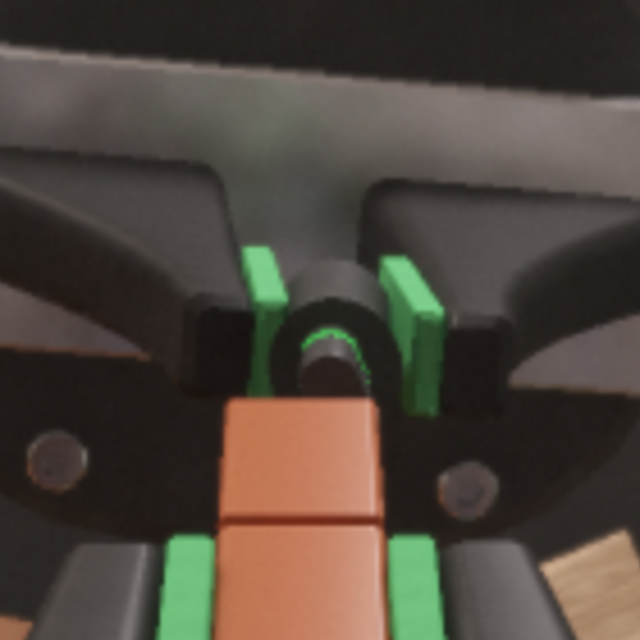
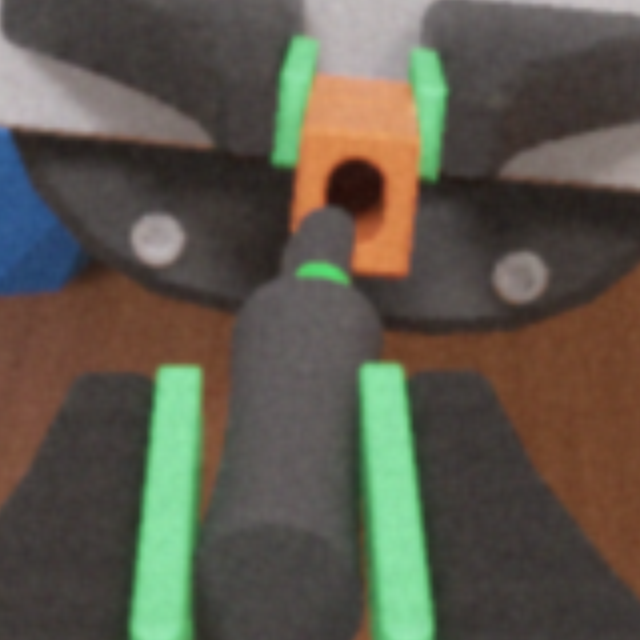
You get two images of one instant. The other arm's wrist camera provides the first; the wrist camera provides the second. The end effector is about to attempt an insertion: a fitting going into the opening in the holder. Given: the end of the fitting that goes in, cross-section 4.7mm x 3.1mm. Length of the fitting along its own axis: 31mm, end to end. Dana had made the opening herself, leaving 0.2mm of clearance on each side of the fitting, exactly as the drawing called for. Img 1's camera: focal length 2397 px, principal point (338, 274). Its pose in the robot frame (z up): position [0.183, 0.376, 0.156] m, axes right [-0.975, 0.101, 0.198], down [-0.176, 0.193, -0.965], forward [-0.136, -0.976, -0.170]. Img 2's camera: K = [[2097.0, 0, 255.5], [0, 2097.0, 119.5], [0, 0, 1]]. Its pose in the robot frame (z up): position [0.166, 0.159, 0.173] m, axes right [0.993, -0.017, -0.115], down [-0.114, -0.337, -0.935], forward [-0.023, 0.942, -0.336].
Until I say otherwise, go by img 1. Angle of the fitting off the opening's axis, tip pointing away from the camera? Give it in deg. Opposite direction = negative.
-16

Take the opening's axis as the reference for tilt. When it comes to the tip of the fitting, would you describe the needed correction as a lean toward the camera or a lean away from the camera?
Away

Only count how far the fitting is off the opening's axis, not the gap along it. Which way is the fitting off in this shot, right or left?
It's off to the right.

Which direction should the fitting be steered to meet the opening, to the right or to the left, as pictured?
It should be steered to the left.

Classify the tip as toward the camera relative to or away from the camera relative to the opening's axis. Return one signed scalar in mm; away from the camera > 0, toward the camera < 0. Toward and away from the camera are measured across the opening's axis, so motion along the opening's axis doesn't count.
0.4

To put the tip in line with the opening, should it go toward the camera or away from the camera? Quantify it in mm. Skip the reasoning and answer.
0.4 mm toward

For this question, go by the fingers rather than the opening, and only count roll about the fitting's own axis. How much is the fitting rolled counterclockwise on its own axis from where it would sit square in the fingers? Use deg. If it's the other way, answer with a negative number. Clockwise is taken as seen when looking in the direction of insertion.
-27

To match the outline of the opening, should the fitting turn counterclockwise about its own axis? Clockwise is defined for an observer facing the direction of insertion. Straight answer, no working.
Yes

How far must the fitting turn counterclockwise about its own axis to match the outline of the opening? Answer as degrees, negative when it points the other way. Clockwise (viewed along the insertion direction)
22
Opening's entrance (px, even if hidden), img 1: (301, 478)
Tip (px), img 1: (335, 398)
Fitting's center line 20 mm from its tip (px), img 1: (335, 343)
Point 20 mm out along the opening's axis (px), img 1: (301, 310)
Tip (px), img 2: (320, 242)
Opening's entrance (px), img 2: (354, 203)
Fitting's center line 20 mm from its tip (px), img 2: (292, 452)
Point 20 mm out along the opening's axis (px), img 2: (351, 283)
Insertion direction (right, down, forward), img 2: [0.05, -0.15, 0.99]
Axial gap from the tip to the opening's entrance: 9.5 mm
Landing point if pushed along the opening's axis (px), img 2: (324, 207)
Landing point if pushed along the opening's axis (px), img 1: (338, 486)

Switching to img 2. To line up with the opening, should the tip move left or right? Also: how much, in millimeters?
1.7 mm right

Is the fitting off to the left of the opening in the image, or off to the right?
It's off to the left.
